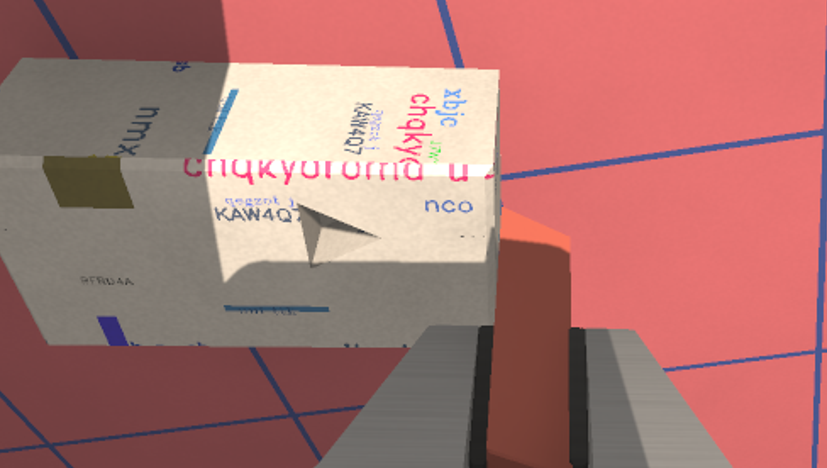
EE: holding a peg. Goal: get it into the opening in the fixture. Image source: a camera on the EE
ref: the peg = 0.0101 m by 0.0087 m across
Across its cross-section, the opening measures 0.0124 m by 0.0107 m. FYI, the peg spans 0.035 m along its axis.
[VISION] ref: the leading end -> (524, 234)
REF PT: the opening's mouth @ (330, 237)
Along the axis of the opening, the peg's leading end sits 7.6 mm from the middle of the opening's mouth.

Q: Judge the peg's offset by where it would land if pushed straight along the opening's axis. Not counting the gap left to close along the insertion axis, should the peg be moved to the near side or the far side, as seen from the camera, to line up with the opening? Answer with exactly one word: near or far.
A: far
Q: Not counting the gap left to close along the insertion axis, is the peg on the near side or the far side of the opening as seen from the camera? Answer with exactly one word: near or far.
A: near
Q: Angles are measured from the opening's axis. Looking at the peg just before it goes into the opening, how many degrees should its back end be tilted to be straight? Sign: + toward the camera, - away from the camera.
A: +3°
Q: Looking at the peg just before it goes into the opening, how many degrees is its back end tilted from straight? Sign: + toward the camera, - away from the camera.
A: -3°
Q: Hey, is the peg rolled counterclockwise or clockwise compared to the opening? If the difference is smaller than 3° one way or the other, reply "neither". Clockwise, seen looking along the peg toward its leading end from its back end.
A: neither
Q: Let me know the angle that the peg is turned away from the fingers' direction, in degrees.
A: 0°
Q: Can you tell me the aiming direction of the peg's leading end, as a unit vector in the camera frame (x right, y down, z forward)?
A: [-0.01, -0.71, 0.70]
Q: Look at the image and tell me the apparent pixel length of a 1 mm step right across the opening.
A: 7.4
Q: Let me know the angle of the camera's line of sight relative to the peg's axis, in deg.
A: 45°
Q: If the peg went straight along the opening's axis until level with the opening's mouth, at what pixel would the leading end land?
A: (525, 196)
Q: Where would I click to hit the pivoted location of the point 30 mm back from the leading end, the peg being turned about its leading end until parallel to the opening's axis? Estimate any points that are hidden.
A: (521, 428)
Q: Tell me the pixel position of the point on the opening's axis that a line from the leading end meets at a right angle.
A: (320, 276)
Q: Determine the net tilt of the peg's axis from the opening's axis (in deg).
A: 3°
